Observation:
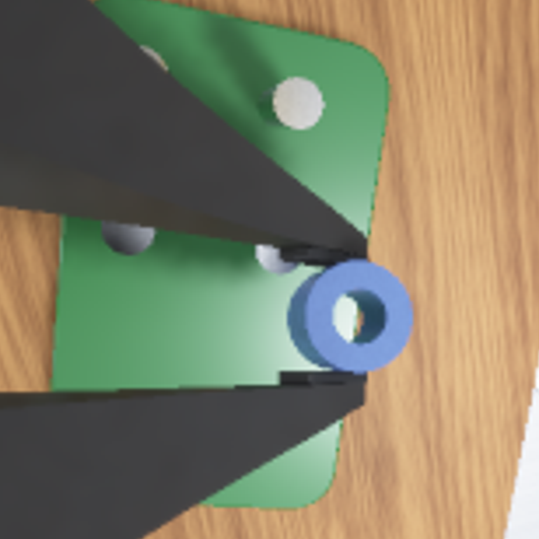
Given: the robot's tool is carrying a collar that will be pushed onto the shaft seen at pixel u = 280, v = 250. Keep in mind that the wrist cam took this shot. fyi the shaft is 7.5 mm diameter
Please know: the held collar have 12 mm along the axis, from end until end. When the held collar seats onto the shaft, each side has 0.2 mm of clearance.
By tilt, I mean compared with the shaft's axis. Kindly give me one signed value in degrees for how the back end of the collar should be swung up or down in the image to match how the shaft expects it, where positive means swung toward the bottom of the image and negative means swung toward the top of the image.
+14°
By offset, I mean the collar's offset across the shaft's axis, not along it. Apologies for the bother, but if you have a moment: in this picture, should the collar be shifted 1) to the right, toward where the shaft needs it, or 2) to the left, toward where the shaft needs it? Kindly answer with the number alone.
2
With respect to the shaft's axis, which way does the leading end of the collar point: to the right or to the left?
Left
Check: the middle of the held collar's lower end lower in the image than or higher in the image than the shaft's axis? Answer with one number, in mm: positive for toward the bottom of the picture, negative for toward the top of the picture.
+10.1
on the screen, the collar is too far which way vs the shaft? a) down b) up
a
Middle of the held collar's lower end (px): (337,319)
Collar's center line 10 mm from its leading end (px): (356,317)
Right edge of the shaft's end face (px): (304,249)
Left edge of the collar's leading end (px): (286,322)
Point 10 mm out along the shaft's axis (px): (286,260)
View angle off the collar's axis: 16°
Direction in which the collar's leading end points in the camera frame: [-0.41, -0.01, 0.91]
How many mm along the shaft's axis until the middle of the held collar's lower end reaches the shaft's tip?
Hard to tell when looking along the axis: roughly 0 to 13 mm. A look from the side would help.
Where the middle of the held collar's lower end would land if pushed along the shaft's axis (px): (331,310)
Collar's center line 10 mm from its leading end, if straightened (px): (347,334)
